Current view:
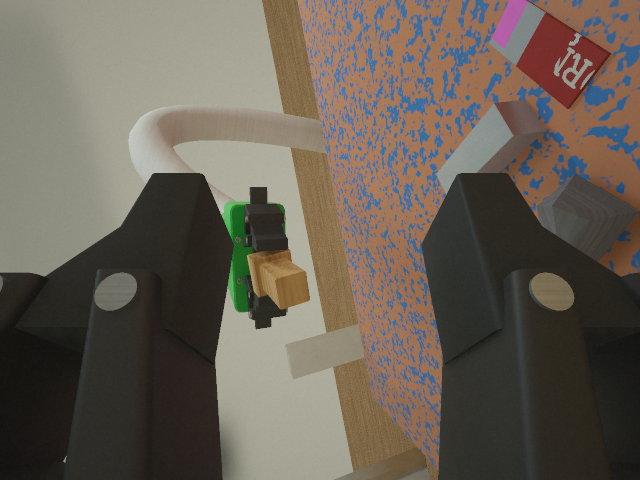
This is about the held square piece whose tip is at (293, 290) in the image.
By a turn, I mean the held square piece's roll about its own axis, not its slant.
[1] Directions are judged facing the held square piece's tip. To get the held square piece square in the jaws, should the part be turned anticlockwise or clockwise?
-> clockwise

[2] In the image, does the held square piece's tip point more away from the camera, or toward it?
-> toward

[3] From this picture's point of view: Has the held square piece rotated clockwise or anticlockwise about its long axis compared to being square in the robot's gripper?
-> anticlockwise

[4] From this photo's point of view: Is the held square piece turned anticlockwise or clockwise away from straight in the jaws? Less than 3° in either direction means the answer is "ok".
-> anticlockwise
